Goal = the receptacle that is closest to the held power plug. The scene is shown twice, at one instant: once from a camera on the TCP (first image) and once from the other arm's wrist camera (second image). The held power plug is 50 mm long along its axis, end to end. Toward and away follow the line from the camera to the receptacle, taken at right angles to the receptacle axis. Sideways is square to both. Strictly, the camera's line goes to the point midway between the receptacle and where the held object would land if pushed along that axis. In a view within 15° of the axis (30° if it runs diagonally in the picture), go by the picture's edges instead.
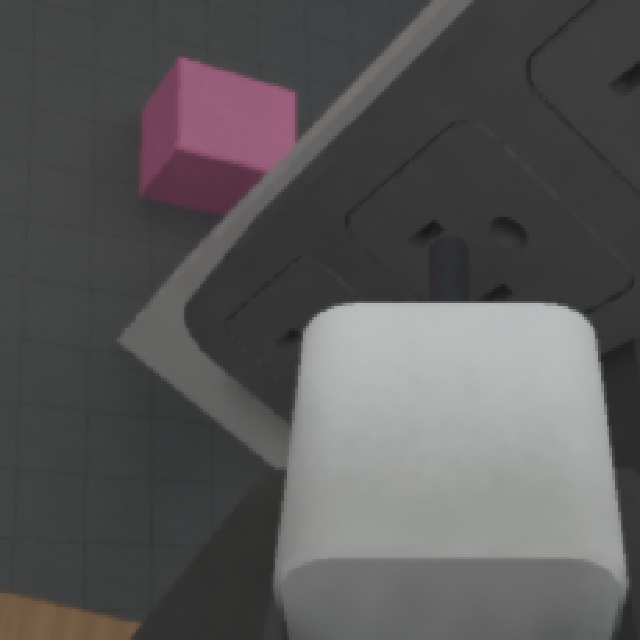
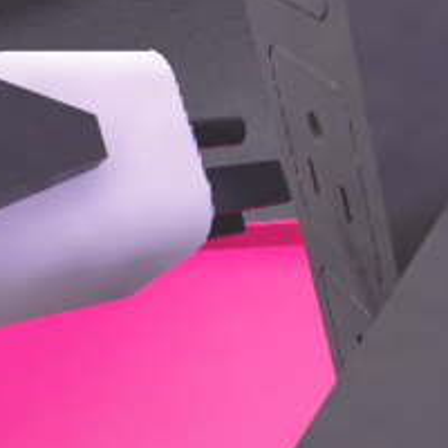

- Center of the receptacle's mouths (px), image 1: (482, 251)
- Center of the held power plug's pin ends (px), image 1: (448, 285)
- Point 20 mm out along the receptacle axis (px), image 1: (416, 357)
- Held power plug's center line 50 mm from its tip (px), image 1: (450, 632)
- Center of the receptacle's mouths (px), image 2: (323, 162)
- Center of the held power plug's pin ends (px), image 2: (251, 165)
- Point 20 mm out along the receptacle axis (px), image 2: (194, 208)
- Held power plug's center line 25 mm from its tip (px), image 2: (84, 185)
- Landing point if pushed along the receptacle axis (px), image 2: (314, 143)
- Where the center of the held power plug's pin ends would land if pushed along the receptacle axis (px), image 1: (481, 233)

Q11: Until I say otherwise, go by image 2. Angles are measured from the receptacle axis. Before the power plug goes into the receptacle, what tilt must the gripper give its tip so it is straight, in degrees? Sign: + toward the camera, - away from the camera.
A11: +23°

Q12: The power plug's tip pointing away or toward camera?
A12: away

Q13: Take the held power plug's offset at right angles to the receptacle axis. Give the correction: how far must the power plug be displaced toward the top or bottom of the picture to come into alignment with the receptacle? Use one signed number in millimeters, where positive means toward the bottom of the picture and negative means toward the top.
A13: +3.2 mm

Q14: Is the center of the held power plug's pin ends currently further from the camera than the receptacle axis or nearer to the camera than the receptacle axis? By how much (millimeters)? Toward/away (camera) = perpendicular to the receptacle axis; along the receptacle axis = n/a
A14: Further, 0.8 mm

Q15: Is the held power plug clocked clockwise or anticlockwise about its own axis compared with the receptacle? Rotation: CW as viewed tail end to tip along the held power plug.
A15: Anticlockwise

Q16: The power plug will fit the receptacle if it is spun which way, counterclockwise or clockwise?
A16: clockwise

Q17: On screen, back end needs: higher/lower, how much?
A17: Lower, 10°

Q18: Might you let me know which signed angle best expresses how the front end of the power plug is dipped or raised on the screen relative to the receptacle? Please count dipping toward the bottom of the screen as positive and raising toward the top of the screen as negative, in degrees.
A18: +10°

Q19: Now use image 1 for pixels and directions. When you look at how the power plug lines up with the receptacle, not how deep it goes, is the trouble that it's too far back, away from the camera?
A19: No
